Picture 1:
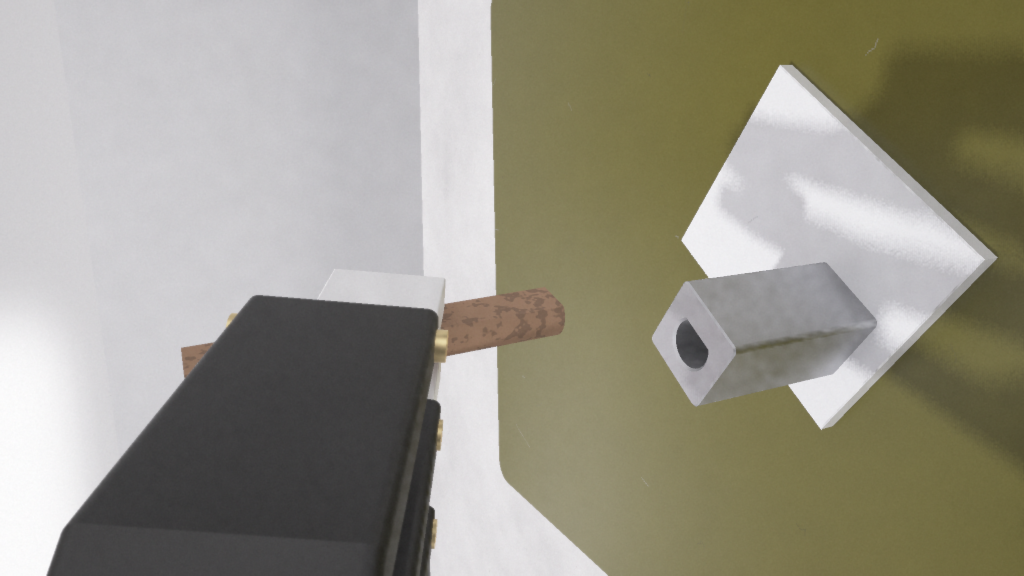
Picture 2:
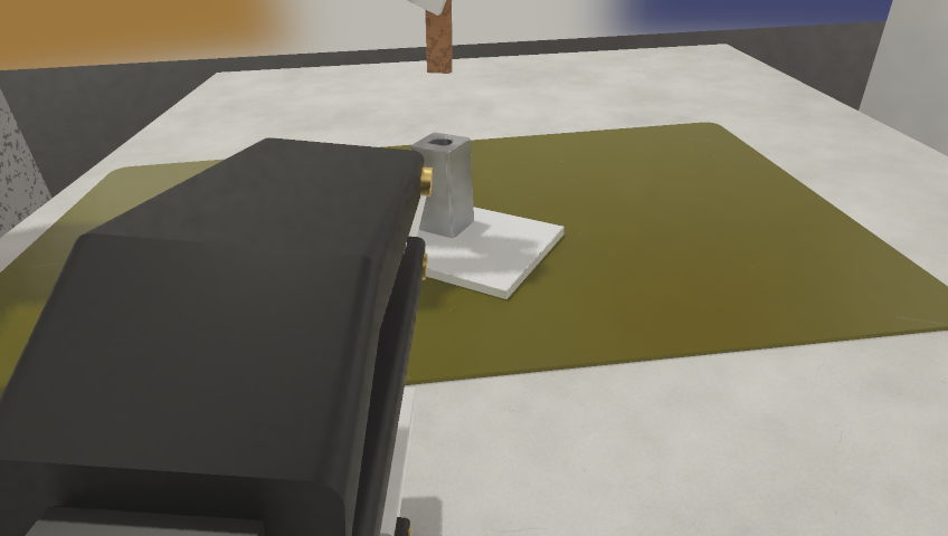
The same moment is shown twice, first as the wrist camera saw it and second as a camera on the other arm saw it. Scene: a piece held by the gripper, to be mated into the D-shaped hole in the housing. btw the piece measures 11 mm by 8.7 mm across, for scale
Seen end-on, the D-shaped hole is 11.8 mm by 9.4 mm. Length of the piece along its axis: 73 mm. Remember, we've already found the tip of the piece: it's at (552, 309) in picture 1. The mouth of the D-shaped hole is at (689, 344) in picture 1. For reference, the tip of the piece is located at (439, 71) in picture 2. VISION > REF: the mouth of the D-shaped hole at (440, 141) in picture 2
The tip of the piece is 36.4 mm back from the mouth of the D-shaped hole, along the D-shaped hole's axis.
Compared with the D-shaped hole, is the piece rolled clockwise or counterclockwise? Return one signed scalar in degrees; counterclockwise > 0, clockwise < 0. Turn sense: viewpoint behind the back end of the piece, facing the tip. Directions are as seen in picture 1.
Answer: 21
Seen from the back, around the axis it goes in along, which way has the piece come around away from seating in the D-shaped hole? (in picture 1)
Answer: Counterclockwise
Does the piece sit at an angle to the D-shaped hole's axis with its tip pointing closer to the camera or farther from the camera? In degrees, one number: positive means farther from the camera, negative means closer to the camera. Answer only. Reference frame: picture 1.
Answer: -4
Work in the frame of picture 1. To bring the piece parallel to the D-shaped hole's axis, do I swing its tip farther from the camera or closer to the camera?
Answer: farther
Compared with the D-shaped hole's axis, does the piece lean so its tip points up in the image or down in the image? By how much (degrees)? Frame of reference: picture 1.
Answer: up, 2 degrees
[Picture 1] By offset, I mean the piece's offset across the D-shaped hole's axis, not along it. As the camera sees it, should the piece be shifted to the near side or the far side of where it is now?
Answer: the far side
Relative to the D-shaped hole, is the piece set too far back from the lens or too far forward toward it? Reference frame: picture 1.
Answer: Too far forward toward the lens, 2.6 mm.
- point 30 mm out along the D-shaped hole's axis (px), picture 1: (582, 364)
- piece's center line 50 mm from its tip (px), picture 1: (316, 351)
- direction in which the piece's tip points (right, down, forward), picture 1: [0.91, -0.15, 0.38]
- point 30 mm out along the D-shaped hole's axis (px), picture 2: (435, 79)
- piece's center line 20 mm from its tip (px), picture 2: (438, 22)
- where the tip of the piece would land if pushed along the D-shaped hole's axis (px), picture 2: (445, 150)
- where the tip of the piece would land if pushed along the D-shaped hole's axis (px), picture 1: (686, 289)
